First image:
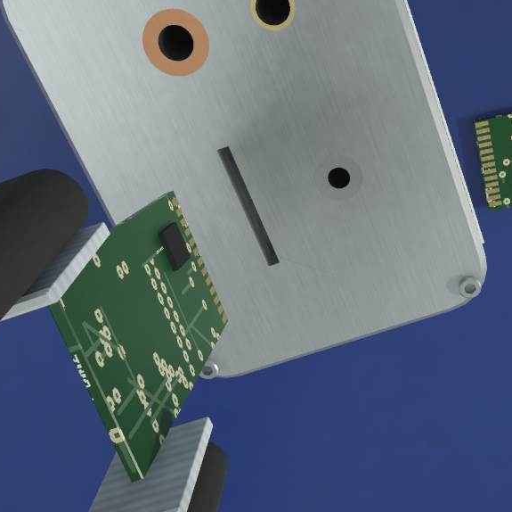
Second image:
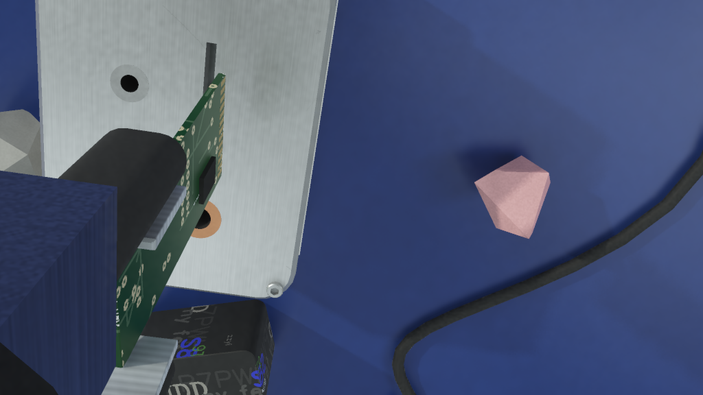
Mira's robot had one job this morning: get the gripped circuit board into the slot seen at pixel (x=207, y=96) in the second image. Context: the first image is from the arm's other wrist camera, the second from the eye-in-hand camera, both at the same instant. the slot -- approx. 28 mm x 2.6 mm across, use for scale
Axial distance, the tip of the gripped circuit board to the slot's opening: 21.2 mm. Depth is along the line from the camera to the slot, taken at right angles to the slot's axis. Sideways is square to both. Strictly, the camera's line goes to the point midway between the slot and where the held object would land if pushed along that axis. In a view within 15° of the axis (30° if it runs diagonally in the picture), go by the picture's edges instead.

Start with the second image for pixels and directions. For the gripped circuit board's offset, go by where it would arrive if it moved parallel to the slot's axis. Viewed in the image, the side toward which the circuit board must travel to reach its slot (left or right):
Left

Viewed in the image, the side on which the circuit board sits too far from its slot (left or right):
Right

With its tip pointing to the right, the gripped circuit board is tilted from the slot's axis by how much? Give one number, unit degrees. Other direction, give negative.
6

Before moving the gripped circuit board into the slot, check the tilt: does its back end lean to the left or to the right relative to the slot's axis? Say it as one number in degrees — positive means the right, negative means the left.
-6

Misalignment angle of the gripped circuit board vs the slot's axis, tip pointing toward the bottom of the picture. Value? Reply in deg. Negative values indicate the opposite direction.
-9

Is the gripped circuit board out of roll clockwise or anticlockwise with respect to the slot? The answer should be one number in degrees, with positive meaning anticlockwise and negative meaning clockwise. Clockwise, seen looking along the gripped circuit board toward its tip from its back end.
0

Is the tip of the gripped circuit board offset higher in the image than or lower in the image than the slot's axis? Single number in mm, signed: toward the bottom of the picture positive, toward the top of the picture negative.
2

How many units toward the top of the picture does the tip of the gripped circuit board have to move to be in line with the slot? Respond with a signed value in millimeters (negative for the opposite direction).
2
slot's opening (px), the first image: (249, 208)
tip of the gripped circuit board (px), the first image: (197, 257)
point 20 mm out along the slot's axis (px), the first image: (234, 245)
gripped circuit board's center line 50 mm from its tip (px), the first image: (119, 347)
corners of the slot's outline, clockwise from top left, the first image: (216, 150), (228, 146), (279, 262), (268, 266)
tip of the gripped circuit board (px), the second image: (220, 126)
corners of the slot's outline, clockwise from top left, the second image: (206, 42), (216, 43), (208, 146), (199, 144)
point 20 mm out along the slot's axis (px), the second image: (190, 118)
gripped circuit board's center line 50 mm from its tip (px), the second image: (141, 262)
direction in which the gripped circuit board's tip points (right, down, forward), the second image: [0.09, -0.55, 0.83]
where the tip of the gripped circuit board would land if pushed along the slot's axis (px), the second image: (235, 101)
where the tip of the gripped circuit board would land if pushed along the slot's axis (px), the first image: (217, 216)
